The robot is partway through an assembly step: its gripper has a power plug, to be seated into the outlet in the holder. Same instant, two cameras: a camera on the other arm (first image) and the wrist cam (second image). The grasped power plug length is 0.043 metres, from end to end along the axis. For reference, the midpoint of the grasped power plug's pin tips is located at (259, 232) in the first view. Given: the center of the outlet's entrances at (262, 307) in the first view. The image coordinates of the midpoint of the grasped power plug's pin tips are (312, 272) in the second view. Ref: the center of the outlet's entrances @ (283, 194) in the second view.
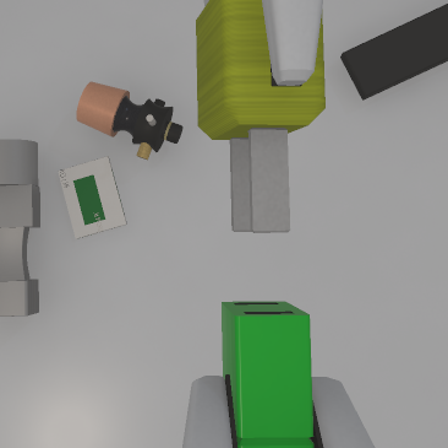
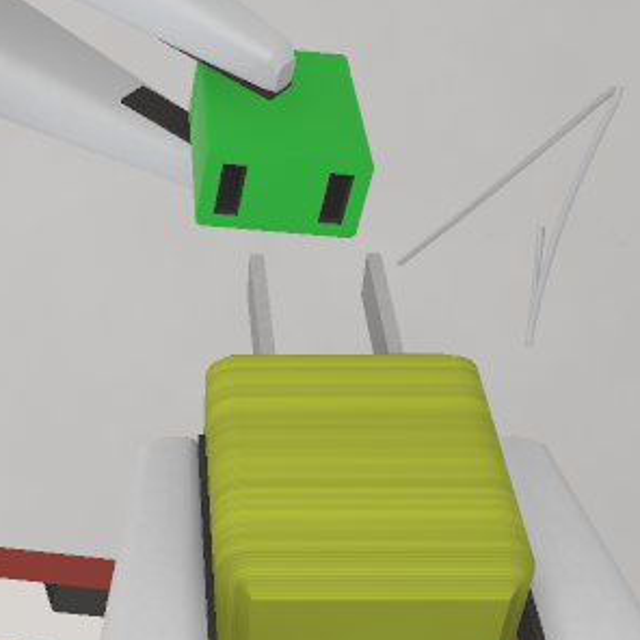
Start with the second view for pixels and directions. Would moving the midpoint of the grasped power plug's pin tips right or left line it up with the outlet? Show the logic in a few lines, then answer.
Tip at (312, 272), outlet at (283, 194)
Gap along the axis ≈ 12.7 mm
Pushed straight in, it lands at (300, 197)
Its miss has a component of 16.2 px right
Scale that way ≈ 8.48 px/mm
Offset = 16.2 / 8.48 = 1.9 mm
So: Left
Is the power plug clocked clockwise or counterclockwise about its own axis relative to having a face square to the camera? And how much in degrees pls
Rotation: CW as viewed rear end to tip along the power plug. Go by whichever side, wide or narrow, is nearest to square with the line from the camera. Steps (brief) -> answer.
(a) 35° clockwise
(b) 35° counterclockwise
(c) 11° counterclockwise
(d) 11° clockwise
Across its tip, its midline runs from (248, 272) to (377, 272)
Square to the camera, that would run from (248, 281) to (377, 263)
So it's rolled about 11° clockwise
So: d
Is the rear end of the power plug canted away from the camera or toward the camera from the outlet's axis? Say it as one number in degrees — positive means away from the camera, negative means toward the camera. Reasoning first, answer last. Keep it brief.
Tip at (312, 272)
30 mm back along its center line: (350, 503)
If it were straight, that would be at (350, 503)
The difference has a component of 0.0 px away from the camera
At about 6.86 px/mm, that's 0.0 / 6.86 = 0.0 mm
Its rear end leans asin(0.0 / 30) = 0° that way
So: 0
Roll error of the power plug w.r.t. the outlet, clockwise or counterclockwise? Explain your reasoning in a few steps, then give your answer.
Across its tip, its midline runs from (248, 272) to (377, 272)
Matched to the outlet, that would run from (248, 266) to (375, 277)
So it's rolled about 7° counterclockwise
So: Counterclockwise
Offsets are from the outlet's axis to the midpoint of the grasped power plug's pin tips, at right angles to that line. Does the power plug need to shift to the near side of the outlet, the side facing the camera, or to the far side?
near
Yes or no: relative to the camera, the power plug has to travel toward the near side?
Yes
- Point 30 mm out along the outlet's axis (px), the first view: (257, 131)
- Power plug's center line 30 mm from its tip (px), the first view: (255, 62)
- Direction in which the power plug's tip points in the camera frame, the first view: [0.01, 1.00, -0.08]
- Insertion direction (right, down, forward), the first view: [0.01, 1.00, -0.08]
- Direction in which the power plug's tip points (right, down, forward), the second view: [0.01, -0.57, 0.82]
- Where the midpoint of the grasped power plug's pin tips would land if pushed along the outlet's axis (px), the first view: (261, 306)
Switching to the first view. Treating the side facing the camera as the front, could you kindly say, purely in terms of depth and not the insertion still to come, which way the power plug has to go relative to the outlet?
Toward the front
